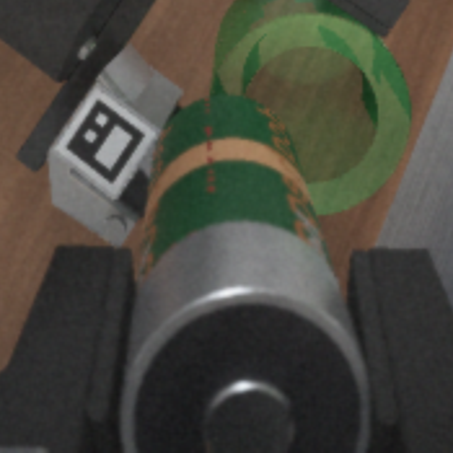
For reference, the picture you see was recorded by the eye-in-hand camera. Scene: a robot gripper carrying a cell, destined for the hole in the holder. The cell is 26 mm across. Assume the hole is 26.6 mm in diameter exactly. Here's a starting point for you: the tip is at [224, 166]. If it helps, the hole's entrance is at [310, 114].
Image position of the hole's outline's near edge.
[303, 46]
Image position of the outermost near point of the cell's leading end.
[217, 94]
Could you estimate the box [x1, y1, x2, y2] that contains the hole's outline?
[241, 46, 378, 183]
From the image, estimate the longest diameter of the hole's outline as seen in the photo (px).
137
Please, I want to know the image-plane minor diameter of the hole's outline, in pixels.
135
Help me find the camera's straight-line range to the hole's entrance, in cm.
13.8 cm
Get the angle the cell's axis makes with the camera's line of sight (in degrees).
27
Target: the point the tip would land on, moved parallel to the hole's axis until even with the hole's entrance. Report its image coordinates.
[225, 138]
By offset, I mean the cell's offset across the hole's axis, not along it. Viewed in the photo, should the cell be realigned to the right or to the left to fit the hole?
Right
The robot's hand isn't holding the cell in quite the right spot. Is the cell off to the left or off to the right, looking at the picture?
It's off to the left.
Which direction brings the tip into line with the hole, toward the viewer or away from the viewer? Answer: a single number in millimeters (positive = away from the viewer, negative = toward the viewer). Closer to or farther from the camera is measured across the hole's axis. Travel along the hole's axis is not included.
-3.2
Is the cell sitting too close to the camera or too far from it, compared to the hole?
Too far
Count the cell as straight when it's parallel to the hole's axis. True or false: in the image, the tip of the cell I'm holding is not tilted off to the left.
False
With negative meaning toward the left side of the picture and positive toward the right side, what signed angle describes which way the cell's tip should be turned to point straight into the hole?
+4°
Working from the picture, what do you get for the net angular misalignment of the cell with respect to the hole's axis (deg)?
4
